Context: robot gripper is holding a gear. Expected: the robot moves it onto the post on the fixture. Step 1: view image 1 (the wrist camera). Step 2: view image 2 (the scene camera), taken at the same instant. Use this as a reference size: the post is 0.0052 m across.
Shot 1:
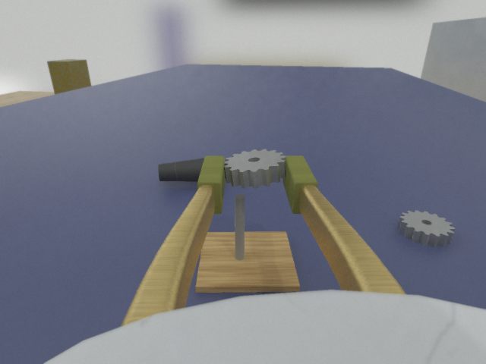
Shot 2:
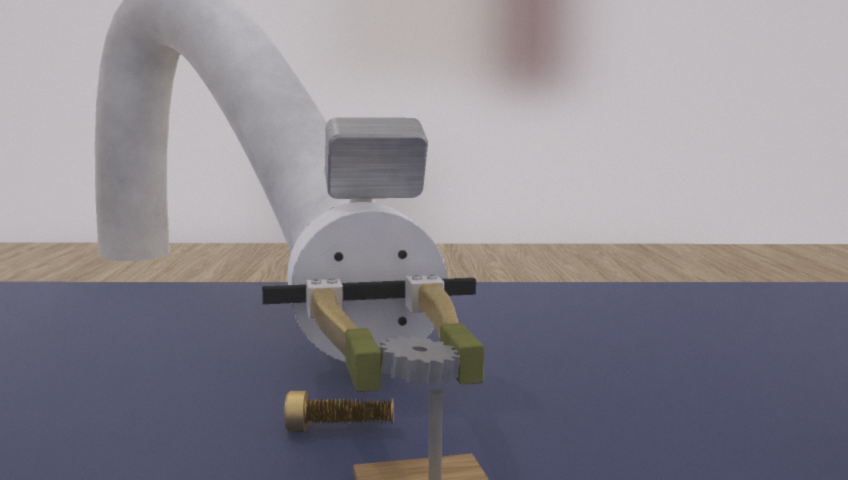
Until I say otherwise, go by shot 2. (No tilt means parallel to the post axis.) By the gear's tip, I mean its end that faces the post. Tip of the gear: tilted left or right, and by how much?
Left by 7°

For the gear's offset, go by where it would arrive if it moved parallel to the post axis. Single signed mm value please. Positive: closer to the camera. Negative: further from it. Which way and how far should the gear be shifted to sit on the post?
-5

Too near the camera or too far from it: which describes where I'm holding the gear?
Too near the camera.

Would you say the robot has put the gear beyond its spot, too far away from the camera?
No

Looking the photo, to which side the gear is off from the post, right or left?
Left

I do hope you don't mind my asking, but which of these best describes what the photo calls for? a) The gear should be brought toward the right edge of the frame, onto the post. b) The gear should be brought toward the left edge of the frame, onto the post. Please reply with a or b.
a

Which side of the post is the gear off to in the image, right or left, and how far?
Left, 7 mm
